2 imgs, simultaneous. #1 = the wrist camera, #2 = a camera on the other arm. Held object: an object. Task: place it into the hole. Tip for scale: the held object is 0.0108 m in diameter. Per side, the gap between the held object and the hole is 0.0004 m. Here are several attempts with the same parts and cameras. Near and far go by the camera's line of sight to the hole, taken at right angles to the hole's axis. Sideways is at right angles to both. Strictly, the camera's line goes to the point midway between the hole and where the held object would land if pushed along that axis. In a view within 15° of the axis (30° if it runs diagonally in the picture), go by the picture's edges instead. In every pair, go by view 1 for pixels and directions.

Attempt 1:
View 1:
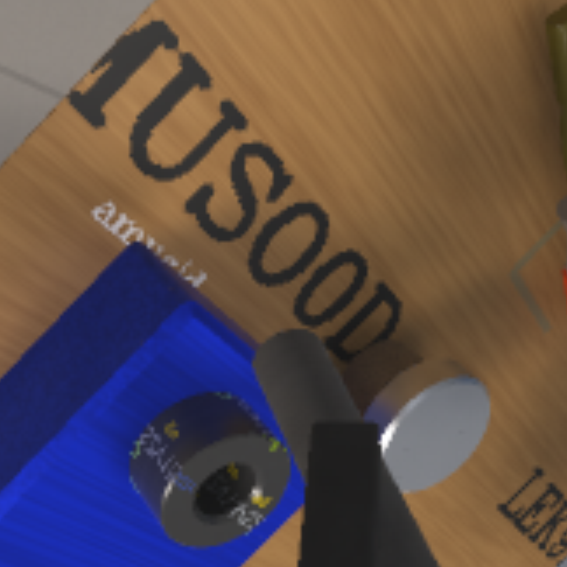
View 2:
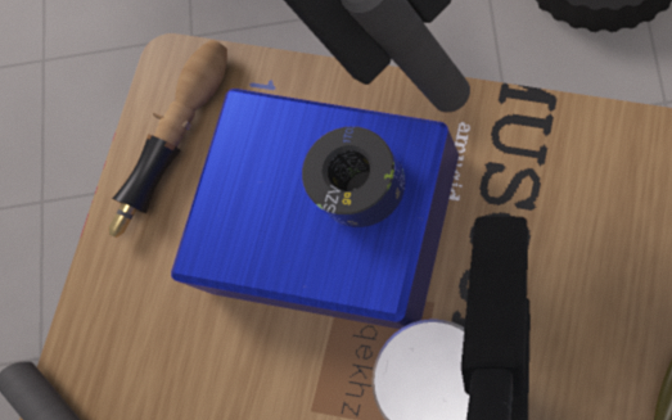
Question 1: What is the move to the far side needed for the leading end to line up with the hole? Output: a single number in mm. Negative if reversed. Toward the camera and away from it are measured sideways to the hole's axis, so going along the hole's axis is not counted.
+25.9
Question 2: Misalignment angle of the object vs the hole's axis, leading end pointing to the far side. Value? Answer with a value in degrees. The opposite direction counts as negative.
-2
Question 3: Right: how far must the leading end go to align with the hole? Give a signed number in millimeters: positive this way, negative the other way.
-21.3

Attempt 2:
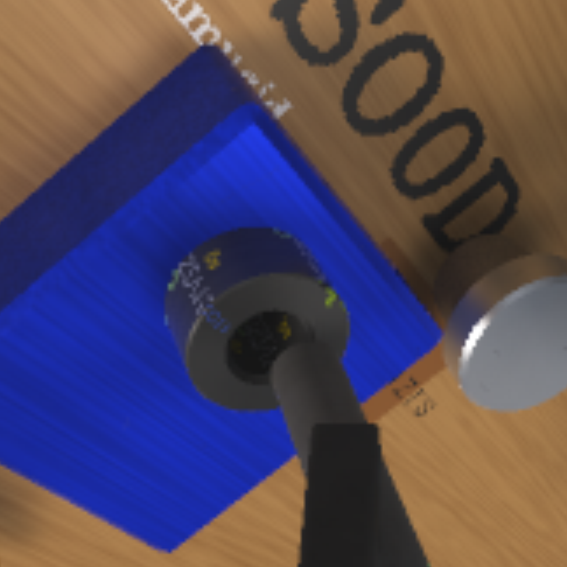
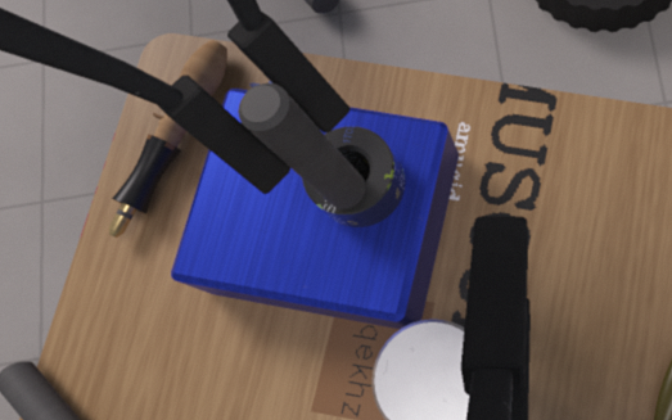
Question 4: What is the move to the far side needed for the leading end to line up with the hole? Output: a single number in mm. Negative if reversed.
-5.5
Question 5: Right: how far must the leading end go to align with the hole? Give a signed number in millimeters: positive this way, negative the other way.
-3.2

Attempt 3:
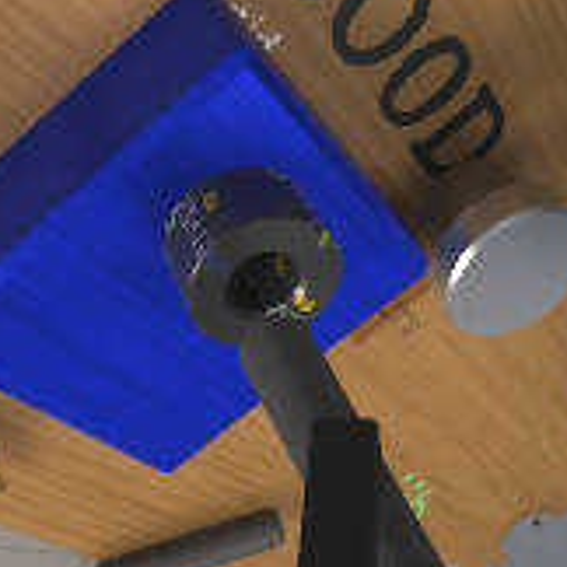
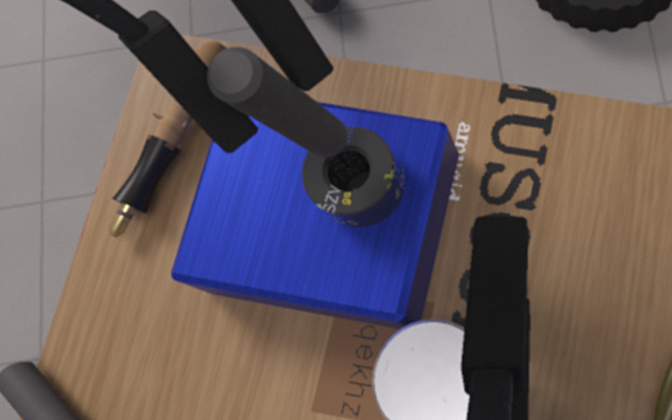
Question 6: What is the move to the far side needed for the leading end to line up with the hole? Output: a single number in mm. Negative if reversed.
+2.8
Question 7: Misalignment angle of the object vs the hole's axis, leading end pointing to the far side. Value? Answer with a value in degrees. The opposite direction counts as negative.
-8
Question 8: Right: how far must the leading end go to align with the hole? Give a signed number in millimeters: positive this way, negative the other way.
+3.0
